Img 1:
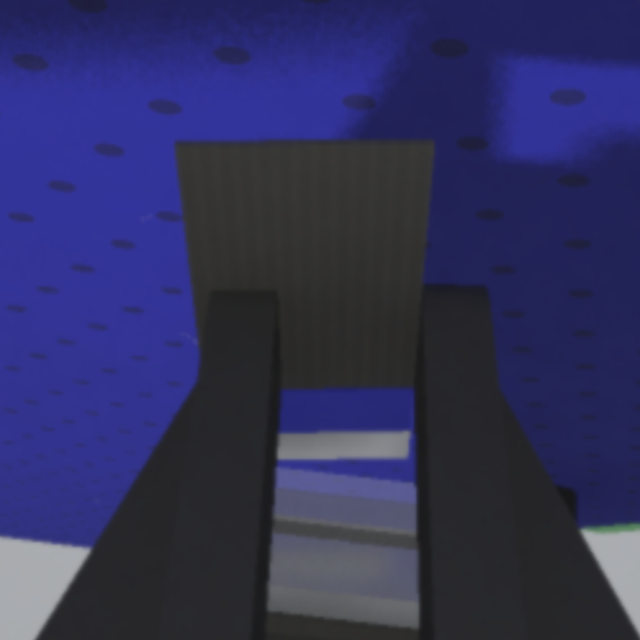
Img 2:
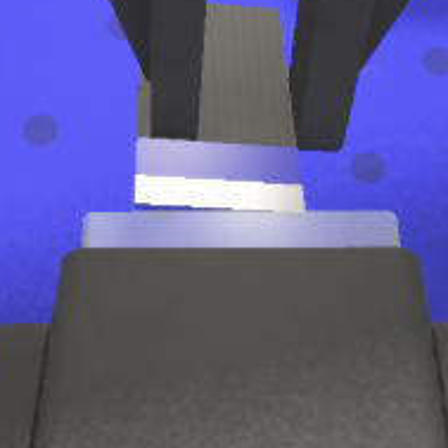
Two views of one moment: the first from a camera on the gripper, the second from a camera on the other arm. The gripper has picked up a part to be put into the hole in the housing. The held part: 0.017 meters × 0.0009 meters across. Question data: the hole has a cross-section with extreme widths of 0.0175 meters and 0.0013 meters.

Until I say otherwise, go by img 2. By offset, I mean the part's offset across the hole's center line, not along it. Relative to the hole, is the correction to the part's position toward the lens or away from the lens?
Toward the lens

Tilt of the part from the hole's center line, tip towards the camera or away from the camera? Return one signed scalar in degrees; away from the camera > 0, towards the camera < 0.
0

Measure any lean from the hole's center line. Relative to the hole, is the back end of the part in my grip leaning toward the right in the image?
No

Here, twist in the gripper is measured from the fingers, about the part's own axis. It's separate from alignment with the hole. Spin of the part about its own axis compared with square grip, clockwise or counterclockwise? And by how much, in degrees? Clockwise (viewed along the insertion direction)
2° counterclockwise

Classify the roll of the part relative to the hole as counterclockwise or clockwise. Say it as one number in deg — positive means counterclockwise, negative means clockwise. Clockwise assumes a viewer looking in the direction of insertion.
7

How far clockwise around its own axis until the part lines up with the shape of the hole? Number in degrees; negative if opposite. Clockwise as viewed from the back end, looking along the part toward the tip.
7
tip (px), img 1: (309, 454)
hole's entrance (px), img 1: (325, 529)
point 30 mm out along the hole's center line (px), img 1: (343, 323)
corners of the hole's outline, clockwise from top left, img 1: (231, 512), (421, 534), (420, 547), (228, 525)
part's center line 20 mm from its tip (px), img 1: (307, 307)
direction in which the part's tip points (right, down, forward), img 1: [-0.02, 0.70, 0.72]
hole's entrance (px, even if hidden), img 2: (240, 257)
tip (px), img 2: (220, 210)
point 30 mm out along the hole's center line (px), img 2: (239, 65)
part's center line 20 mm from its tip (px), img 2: (214, 88)
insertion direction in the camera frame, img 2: [0.00, 0.73, -0.68]
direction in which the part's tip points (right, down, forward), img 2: [0.05, 0.73, -0.68]
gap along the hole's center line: 8.7 mm
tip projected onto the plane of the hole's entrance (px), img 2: (219, 273)
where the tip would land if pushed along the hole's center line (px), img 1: (306, 506)

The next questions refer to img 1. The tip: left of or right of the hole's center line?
left

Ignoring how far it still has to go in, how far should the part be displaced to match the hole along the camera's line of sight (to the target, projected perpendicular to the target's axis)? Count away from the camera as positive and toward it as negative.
-2.3 mm
